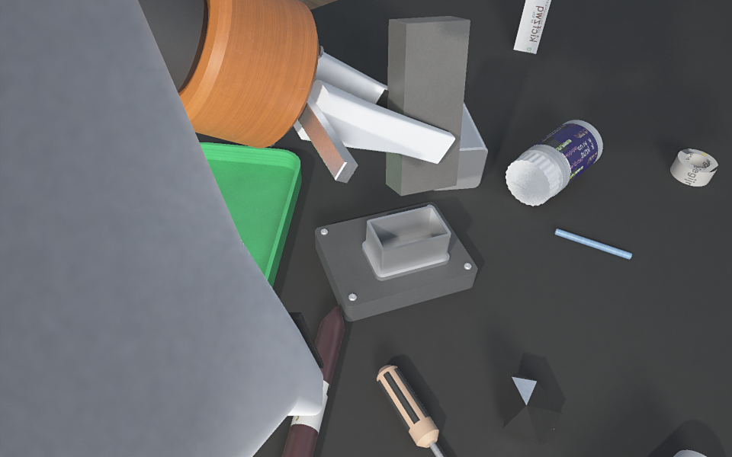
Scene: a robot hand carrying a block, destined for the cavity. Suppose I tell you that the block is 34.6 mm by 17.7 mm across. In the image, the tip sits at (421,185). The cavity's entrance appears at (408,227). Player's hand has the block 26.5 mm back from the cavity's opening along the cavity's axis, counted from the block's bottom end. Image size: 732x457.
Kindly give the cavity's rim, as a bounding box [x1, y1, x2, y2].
[369, 207, 448, 249]
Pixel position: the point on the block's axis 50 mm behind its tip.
(425,94)
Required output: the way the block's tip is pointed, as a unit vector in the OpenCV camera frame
[0.00, 0.89, 0.46]
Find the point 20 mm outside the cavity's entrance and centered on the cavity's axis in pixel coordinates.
(412,202)
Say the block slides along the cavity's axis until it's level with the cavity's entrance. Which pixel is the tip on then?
(416,219)
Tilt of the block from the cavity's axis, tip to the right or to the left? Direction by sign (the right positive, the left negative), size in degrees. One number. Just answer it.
5.0
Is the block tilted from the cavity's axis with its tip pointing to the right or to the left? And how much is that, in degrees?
Right, 5.0°
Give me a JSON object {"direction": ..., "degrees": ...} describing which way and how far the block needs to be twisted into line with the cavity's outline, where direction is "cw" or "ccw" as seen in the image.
{"direction": "cw", "degrees": 4.3}
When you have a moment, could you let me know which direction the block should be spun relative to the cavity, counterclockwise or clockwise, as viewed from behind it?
Clockwise
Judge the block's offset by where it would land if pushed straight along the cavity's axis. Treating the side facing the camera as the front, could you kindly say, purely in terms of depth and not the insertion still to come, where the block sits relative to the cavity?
Behind it
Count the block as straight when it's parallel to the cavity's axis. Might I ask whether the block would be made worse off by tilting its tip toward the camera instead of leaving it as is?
Yes
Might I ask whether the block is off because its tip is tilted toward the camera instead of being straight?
Yes
